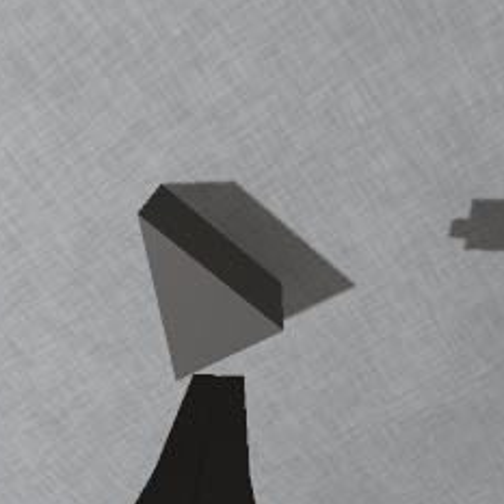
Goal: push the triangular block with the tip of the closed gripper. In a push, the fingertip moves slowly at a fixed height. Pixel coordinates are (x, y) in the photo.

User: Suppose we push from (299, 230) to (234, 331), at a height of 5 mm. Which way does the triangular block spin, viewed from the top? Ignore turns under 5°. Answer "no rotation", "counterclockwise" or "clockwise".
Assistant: clockwise
